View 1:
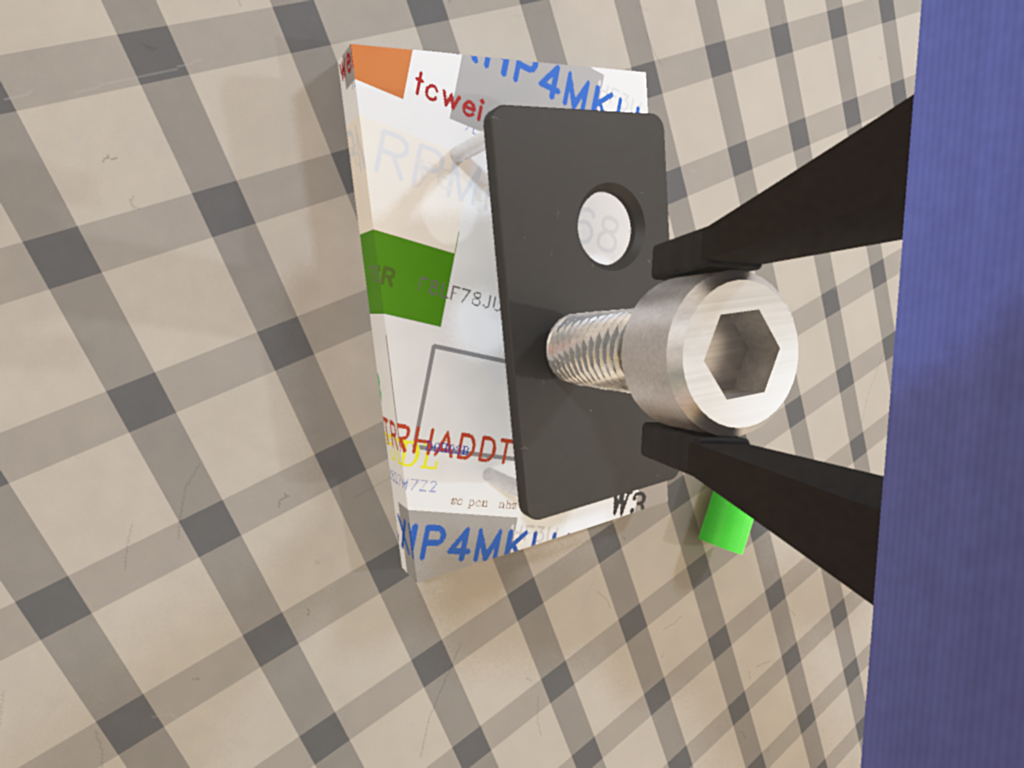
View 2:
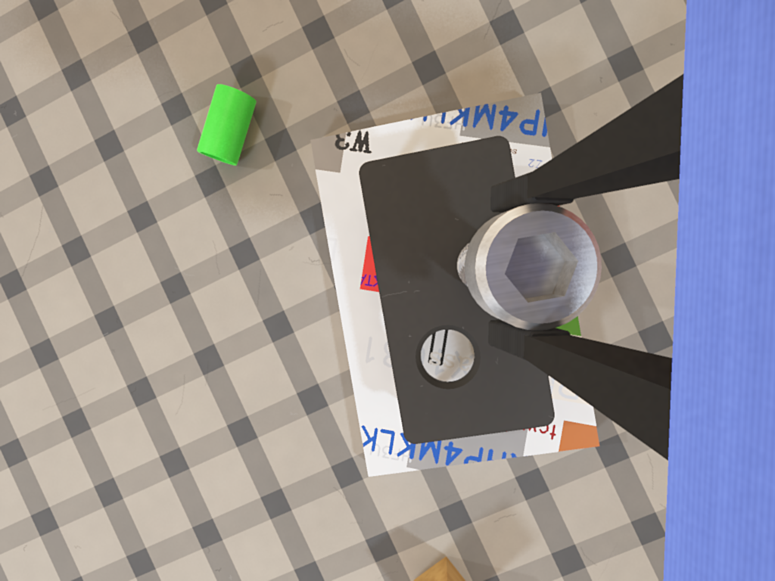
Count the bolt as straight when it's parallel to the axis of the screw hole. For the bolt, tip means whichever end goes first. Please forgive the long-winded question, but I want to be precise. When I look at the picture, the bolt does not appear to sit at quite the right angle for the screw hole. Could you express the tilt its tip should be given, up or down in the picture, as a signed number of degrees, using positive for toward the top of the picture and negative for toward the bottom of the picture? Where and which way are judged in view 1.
+2.6°
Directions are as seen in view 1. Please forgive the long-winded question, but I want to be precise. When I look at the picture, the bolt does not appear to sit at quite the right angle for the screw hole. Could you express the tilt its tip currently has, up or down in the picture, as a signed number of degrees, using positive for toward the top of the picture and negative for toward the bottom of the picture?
-2.6°
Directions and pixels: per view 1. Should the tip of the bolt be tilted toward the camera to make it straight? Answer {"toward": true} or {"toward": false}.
{"toward": true}
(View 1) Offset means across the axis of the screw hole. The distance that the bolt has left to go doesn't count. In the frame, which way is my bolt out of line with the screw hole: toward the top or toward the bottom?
bottom
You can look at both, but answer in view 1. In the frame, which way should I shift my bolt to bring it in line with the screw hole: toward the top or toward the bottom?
top
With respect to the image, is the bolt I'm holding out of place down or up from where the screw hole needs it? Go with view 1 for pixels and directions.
down
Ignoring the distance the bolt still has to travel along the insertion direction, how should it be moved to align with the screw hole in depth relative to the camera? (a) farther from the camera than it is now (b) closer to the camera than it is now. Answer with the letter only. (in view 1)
a
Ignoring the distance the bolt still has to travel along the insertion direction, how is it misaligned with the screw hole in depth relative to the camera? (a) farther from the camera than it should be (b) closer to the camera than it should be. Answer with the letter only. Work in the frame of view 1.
b
